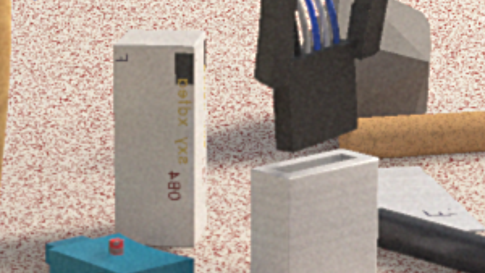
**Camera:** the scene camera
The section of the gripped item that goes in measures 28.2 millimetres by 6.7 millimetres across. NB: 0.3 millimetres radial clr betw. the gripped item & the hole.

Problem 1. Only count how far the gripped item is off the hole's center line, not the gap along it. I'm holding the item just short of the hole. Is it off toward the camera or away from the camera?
It's off toward the camera.
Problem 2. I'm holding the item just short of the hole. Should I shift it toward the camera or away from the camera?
I should shift it away from the camera.
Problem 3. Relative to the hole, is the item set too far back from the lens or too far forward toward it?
Too far forward toward the lens, 7.5 mm.
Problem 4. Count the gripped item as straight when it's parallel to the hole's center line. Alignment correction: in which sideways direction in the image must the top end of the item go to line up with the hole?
Right
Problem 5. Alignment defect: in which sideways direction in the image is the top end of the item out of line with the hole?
Left
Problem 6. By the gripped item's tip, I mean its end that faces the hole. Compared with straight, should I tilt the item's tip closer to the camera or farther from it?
Closer to the camera.
